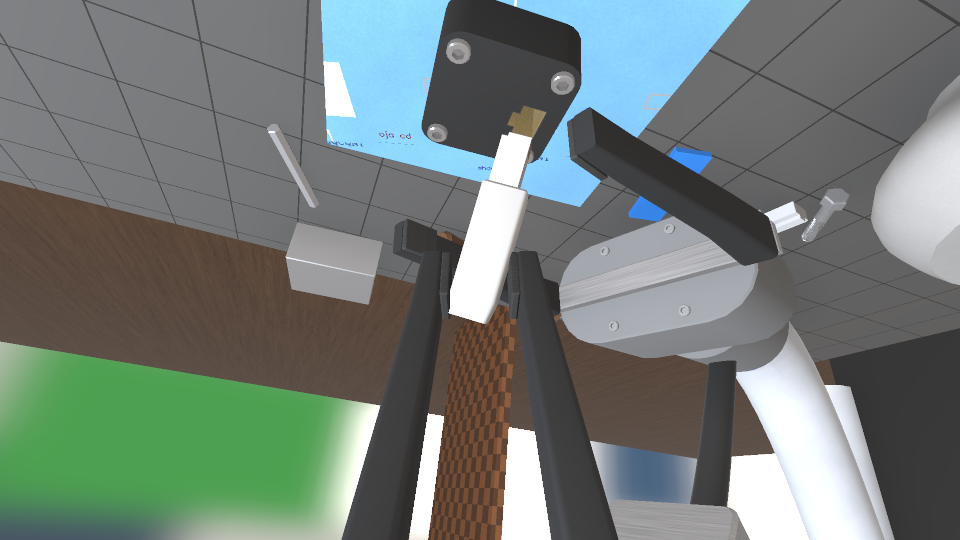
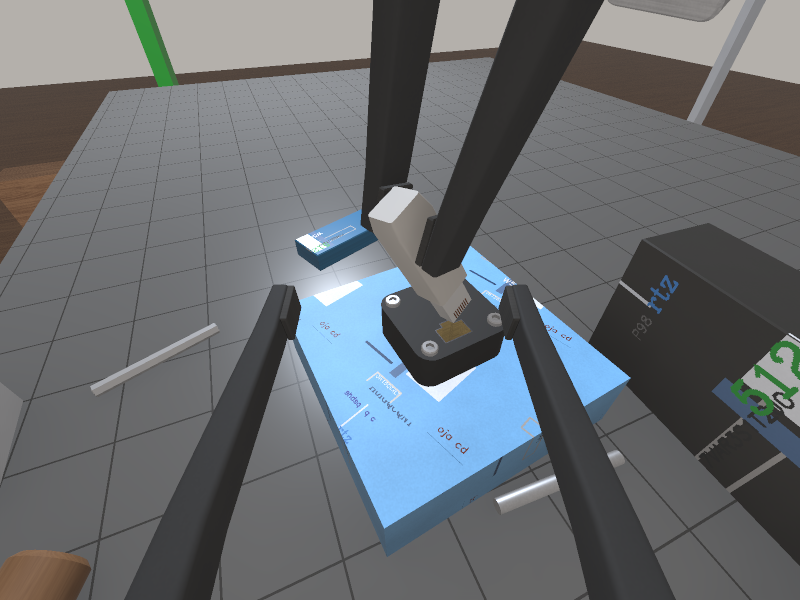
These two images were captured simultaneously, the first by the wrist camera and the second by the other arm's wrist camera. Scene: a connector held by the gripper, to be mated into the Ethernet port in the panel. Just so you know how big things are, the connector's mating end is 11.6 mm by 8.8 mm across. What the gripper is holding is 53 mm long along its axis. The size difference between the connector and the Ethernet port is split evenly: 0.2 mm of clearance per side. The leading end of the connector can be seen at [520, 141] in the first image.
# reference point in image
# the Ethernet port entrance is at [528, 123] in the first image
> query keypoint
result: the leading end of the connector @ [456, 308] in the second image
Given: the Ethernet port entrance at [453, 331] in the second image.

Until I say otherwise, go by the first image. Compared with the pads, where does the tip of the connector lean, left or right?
right
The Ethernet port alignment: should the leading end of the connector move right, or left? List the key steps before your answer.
Tip at [520, 141], Ethernet port at [528, 123]
Gap along the axis ≈ 9.6 mm
Pushed straight in, it lands at [522, 117]
Its miss has a component of 5.9 px left
Scale that way ≈ 3.3 px/mm
Offset = 5.9 / 3.3 = 1.8 mm
Answer: right
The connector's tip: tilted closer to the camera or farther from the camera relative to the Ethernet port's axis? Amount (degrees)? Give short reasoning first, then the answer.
If it were straight, the connector would be seen about 46° from end-on
It's seen about 71° from end-on
Its tail end leans 71 - 46 = 25° farther from the camera, so its tip points closer to the camera
Answer: closer, 25°
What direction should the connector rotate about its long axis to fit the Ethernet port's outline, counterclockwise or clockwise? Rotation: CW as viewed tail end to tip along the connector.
clockwise
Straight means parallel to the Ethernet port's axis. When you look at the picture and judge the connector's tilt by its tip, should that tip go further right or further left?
The tip should go further left.
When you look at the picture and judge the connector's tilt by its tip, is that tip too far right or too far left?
The tip is too far right.
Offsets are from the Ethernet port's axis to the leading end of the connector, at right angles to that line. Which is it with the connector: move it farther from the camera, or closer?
Move it farther from the camera, 2.2 mm.
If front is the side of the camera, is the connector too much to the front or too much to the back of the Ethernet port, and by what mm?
Too much to the front, 2.2 mm.
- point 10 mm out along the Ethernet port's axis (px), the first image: [526, 148]
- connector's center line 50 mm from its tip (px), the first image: [472, 306]
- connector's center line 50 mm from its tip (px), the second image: [398, 213]
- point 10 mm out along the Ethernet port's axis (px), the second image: [456, 312]
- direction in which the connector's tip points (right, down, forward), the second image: [0.43, 0.56, 0.71]
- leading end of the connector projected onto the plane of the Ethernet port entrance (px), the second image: [453, 325]
